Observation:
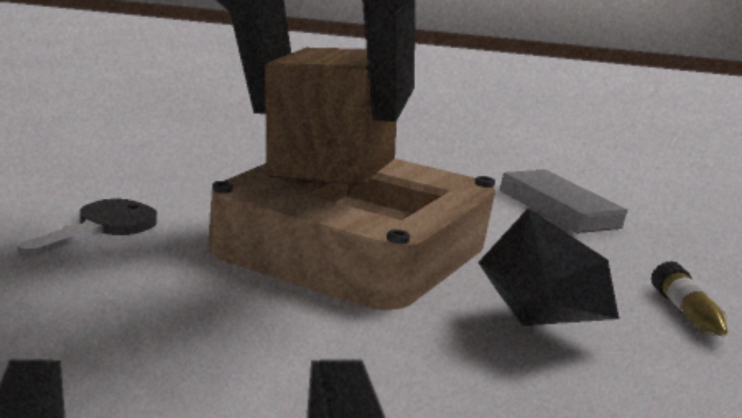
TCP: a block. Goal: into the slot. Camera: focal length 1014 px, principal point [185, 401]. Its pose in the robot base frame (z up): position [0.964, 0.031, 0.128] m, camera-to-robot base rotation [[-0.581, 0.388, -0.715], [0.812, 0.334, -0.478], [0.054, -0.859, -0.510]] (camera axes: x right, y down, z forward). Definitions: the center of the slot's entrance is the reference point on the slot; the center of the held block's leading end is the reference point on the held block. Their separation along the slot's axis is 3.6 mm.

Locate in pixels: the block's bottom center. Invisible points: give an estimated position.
[331, 169]

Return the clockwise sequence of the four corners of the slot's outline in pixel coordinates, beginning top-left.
[301, 191], [350, 167], [442, 190], [398, 217]

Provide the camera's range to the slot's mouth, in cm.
34.5 cm

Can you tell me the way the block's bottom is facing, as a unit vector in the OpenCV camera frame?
[0.05, 0.89, 0.46]

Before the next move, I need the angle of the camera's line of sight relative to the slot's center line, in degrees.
72°

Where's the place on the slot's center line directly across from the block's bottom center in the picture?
[374, 180]

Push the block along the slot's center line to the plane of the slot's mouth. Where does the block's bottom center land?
[330, 179]

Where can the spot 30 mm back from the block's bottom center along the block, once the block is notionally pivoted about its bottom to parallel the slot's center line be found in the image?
[343, 77]

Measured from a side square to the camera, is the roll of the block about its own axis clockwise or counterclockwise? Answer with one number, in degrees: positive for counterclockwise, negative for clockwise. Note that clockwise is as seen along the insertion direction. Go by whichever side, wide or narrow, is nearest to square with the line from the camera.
-20

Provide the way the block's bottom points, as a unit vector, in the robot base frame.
[-0.01, 0.12, -0.99]

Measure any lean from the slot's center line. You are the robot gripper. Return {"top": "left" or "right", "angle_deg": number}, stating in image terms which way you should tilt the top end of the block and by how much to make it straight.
{"top": "right", "angle_deg": 6}

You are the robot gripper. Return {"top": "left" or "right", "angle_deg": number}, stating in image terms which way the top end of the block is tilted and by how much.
{"top": "left", "angle_deg": 6}

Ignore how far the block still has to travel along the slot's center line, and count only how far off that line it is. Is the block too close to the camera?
No.

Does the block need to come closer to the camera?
Yes.

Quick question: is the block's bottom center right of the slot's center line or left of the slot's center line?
left

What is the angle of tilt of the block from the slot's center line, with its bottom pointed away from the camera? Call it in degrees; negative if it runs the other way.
-2

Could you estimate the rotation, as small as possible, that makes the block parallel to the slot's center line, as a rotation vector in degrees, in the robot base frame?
[-7, -1, 0]

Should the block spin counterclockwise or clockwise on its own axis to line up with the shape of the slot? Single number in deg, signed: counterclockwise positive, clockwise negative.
-8

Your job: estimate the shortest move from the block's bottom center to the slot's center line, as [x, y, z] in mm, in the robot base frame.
[-0.1, 15.9, 0.0]

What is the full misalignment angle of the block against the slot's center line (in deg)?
7°
